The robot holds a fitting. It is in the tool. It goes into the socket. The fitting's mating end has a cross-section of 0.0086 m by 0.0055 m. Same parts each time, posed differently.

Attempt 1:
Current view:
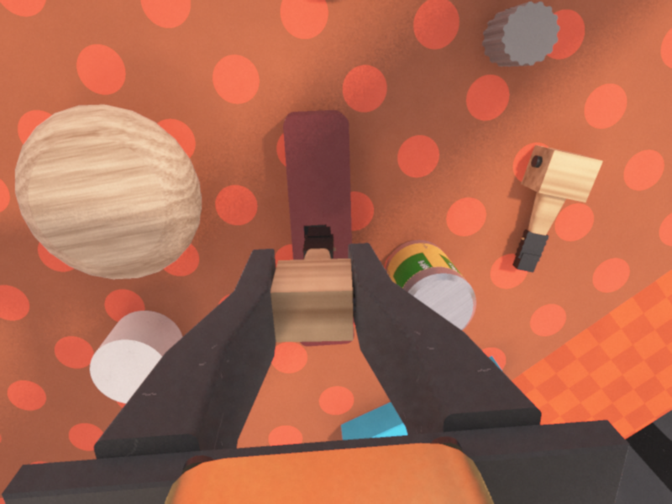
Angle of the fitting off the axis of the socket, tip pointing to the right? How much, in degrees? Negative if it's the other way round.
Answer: 5
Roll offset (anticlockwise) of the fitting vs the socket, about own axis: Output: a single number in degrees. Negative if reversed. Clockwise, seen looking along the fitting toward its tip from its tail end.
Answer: 0
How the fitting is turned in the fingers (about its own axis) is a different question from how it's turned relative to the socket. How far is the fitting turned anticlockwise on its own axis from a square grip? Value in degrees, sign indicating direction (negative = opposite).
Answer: 0
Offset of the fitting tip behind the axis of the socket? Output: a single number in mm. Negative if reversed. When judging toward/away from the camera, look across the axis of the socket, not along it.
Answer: -3.2
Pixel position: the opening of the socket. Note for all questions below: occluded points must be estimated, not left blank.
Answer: (315, 232)
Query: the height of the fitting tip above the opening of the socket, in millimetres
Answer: 10.4 mm

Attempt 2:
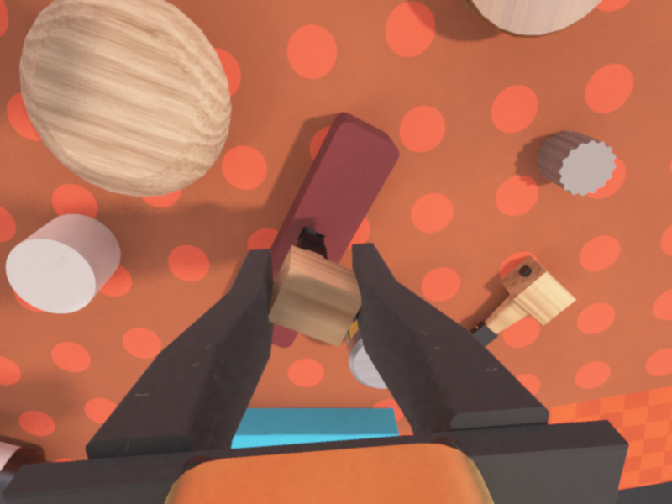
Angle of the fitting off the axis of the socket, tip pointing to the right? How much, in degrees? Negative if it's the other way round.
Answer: -1
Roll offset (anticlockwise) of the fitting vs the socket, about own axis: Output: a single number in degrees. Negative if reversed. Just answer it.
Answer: 2
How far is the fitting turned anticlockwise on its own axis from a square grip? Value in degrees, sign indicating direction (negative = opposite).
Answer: -27
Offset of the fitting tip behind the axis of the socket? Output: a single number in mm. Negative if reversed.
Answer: 0.1
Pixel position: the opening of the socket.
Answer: (311, 237)
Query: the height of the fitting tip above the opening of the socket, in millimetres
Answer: 2.7 mm

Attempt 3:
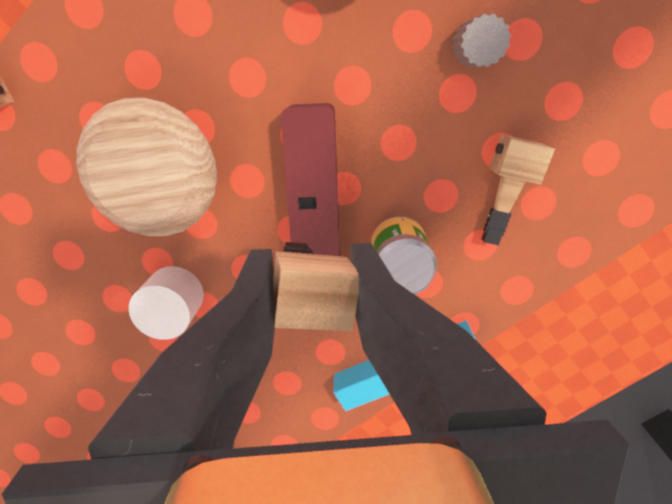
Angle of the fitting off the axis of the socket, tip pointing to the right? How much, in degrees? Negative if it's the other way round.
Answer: -10
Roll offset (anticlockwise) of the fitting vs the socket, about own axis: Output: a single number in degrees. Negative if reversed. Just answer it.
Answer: -10
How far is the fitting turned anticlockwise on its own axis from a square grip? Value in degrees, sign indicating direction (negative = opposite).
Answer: -10
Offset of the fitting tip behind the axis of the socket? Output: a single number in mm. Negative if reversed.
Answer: 2.8
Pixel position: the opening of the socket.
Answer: (307, 203)
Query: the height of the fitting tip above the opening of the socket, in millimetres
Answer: 56.7 mm

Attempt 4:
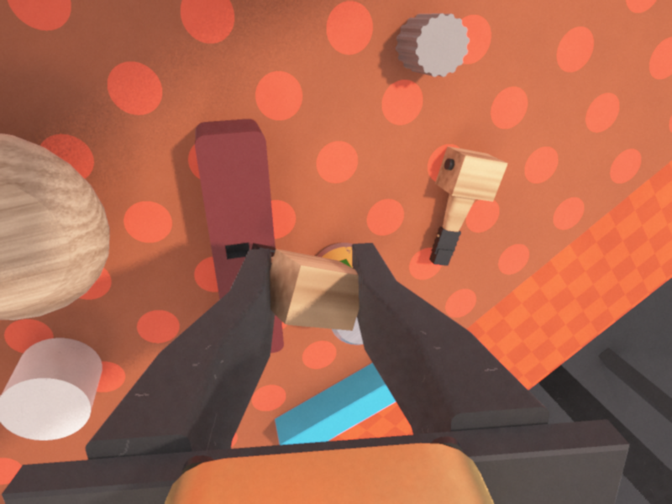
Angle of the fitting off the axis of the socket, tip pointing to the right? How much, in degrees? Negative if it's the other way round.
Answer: -14
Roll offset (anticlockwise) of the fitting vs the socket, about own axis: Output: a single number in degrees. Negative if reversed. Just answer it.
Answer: -23
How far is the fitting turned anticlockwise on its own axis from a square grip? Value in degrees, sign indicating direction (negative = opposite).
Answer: -20
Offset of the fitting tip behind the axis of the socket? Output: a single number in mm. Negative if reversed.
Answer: -1.8
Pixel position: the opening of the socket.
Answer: (237, 250)
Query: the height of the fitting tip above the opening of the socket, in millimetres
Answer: 7.9 mm

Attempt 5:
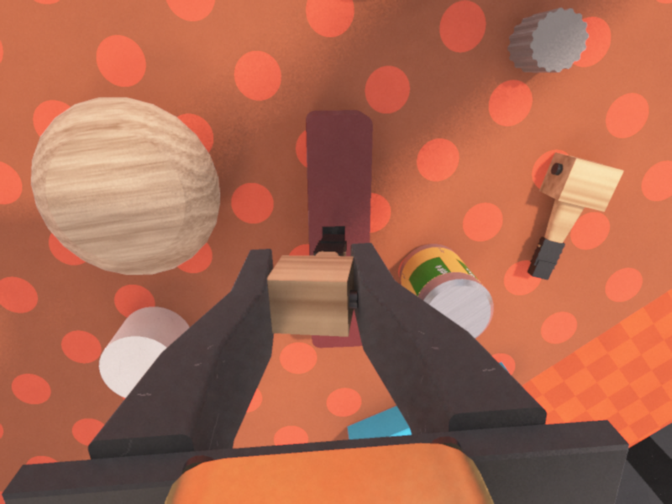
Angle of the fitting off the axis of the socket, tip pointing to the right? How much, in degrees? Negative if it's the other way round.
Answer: 11
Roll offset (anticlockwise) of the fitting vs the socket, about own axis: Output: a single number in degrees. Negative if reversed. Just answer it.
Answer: 2
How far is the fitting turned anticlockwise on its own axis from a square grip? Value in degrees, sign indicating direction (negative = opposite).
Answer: 0
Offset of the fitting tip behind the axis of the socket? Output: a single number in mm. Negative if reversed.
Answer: 0.0
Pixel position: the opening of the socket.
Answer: (333, 233)
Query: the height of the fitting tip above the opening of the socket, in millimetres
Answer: 8.1 mm

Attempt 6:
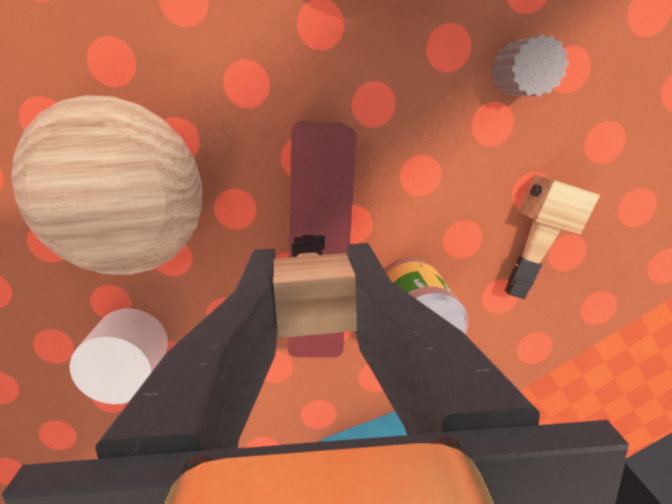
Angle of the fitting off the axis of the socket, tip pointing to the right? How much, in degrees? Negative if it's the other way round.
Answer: -2
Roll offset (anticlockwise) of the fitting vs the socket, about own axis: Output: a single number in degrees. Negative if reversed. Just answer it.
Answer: 5
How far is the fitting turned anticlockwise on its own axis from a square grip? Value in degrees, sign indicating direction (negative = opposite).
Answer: 0
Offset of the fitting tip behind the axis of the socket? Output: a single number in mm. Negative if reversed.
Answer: -2.8
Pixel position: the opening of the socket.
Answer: (313, 242)
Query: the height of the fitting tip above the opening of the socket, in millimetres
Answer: 7.8 mm

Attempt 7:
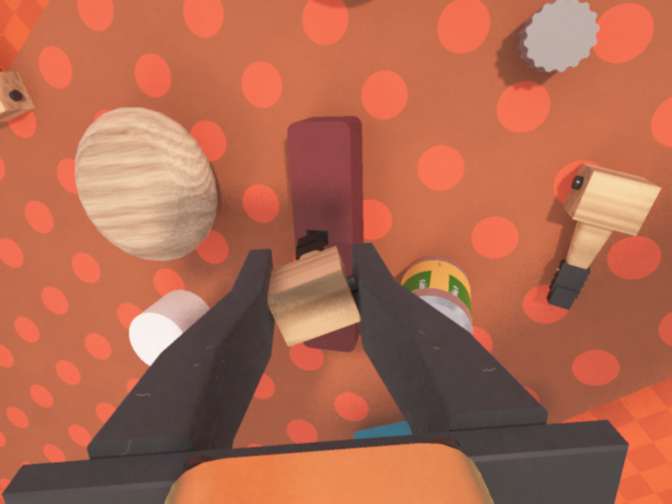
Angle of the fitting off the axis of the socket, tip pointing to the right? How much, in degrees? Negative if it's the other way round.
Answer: -18
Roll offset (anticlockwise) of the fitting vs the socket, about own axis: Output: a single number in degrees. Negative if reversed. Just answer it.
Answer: 18
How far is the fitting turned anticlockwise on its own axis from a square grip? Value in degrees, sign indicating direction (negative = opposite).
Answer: 18
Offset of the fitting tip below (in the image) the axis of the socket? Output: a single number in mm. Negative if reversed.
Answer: -2.6
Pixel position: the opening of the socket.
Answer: (317, 237)
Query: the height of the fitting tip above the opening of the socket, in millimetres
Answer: 11.2 mm
